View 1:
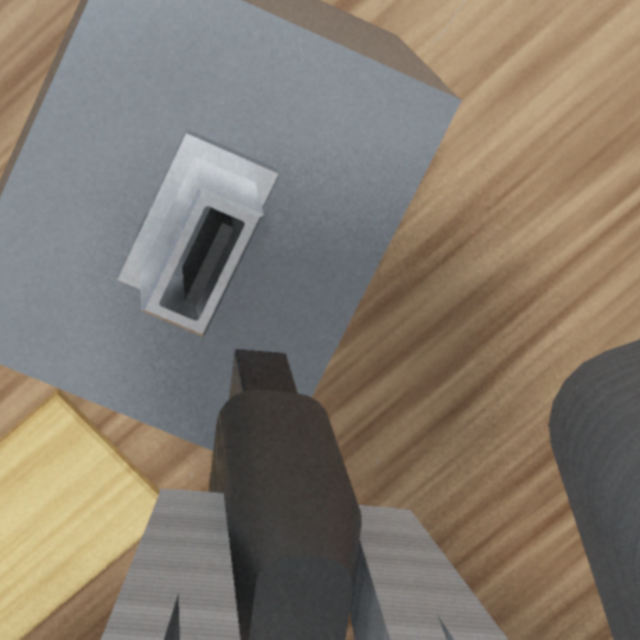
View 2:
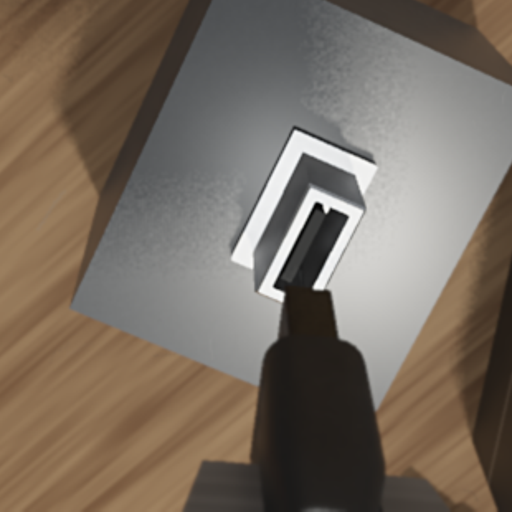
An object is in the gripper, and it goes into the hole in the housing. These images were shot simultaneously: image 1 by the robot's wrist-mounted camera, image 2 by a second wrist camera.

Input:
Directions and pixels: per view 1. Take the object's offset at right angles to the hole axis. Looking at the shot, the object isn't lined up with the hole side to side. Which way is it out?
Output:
Right

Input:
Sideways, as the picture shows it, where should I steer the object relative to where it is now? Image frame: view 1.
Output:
Further left

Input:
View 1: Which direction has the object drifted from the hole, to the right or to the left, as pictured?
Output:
It has drifted to the right.

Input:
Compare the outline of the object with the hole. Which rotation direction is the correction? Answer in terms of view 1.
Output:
Clockwise

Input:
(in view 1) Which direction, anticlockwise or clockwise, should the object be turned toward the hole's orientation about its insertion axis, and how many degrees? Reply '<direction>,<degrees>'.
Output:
clockwise,18

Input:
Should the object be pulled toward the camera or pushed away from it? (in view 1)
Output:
pulled

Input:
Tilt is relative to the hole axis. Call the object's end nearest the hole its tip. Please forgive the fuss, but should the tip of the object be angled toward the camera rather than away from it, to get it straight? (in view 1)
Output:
Yes

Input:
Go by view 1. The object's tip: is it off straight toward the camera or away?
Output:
Away, by 2°.

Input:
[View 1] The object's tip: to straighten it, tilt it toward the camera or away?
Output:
Toward, by 2°.
